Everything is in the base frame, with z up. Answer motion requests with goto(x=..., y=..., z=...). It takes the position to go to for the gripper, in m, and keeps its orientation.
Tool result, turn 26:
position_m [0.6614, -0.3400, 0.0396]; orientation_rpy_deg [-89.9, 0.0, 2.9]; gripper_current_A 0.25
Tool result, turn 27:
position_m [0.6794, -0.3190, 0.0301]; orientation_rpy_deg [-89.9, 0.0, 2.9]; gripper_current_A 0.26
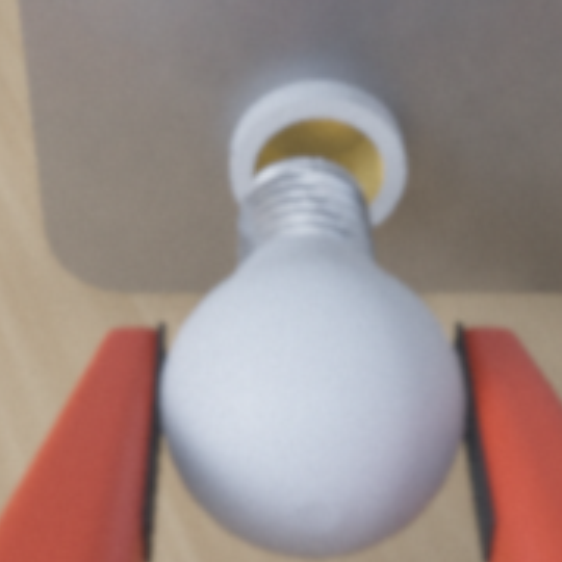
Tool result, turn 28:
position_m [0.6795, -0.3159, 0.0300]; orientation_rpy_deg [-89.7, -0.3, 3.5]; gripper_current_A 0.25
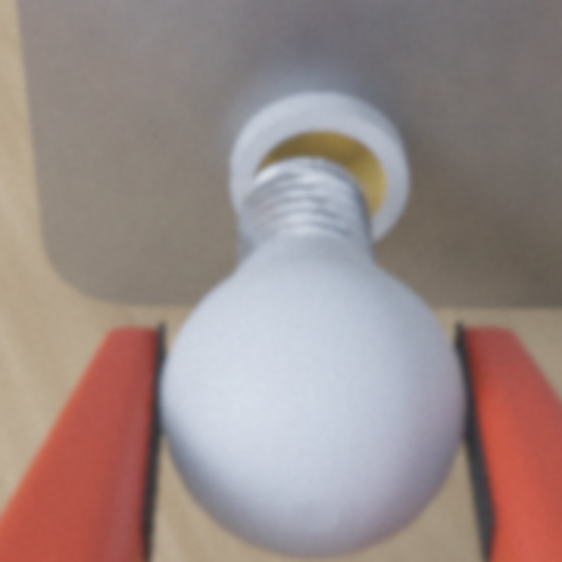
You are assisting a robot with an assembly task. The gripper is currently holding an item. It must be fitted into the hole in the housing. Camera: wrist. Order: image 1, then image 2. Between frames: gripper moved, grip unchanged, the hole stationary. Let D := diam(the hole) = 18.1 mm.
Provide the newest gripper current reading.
0.25 A
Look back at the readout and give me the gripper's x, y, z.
[0.6795, -0.3159, 0.0300]
